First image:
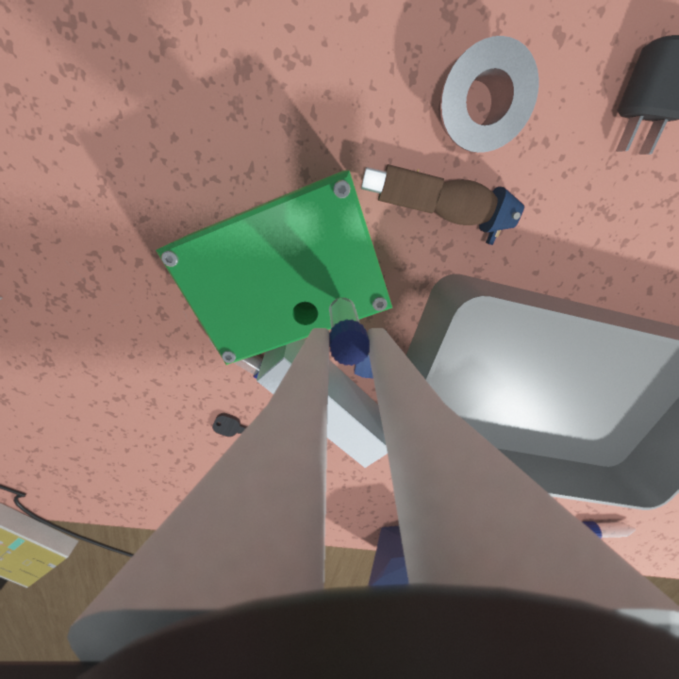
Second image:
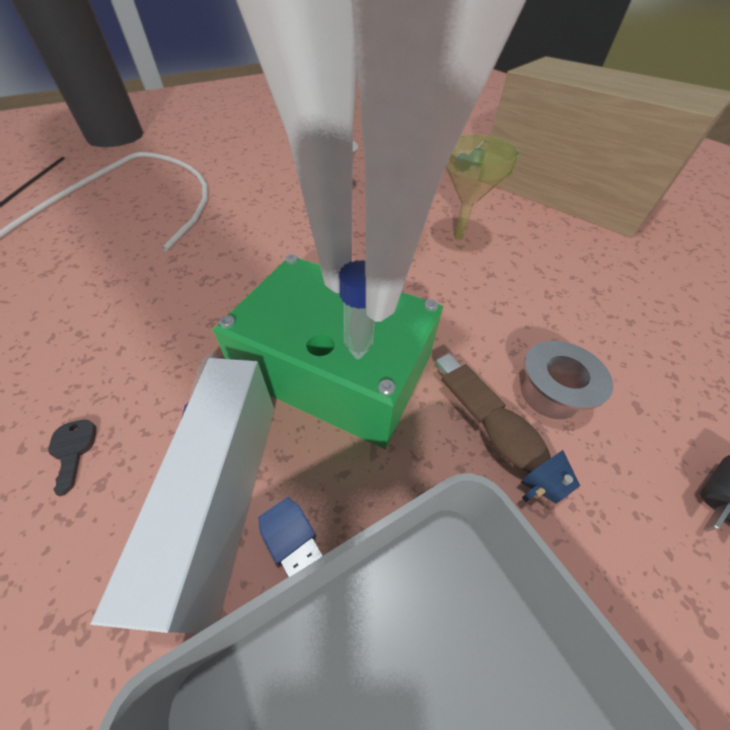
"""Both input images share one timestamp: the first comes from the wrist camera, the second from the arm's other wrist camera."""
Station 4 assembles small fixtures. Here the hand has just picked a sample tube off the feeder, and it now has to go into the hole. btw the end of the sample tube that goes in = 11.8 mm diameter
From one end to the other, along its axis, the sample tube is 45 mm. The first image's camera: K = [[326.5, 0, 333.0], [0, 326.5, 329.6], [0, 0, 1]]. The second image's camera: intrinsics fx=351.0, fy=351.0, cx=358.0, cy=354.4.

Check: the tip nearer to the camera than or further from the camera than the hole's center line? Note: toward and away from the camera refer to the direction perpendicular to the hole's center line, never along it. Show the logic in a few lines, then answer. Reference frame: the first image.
The first image: tip at (340, 300), hole at (305, 313)
The second image: tip at (358, 356), hole at (320, 345)
Let g be the gap along the axis, d the offset away from the first image's camera, and s the offset to the right in the first image
s ≈ 17.0 mm
In the first image it looks -8.2 mm out along the axis: 0.4 g + 0.91 d - 0.12 s = -8.2
In the second image it looks -6.6 mm out along the axis: 0.65 g - 0.41 d - 0.63 s = -6.6
Solving: g = 1.6 mm, d = -7.5 mm
=> Nearer

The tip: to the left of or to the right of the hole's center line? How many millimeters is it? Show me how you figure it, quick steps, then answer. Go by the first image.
Tip at (340, 300), hole at (305, 313)
Gap along the axis ≈ 1.7 mm
Pushed straight in, it lands at (340, 299)
Its miss has a component of 34.9 px to the right
Scale that way ≈ 2.05 px/mm
Offset = 34.9 / 2.05 = 17.0 mm
=> Right, 17.0 mm

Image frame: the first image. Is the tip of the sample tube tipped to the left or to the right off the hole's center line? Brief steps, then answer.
Tip at (340, 300)
30 mm back along its center line: (346, 329)
If it were straight, that would be at (343, 328)
The difference has a component of 2.3 px to the right
At about 2.51 px/mm, that's 2.3 / 2.51 = 0.9 mm
Its back end leans asin(0.9 / 30) = 2° that way, so its tip points to the left
=> Left

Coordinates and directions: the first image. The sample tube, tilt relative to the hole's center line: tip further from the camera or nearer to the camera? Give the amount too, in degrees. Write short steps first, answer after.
Tip at (340, 300)
30 mm back along its center line: (346, 329)
If it were straight, that would be at (343, 328)
The difference has a component of 0.8 px further from the camera
At about 2.27 px/mm, that's 0.8 / 2.27 = 0.4 mm
Its back end leans asin(0.4 / 30) = 1° that way, so its tip points nearer to the camera
=> Nearer, 1 degree

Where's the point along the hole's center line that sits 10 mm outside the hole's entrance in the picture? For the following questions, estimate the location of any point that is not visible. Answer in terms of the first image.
(304, 322)

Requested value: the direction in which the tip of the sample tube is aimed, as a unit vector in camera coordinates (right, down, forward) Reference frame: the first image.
[-0.06, -0.45, 0.89]

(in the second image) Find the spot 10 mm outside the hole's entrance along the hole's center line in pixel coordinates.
(318, 330)

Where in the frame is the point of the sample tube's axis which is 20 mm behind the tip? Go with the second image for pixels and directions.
(359, 325)

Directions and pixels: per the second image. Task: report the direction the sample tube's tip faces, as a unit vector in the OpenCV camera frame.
[-0.02, 0.60, 0.80]

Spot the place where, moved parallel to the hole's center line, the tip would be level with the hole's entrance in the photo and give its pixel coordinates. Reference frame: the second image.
(358, 358)
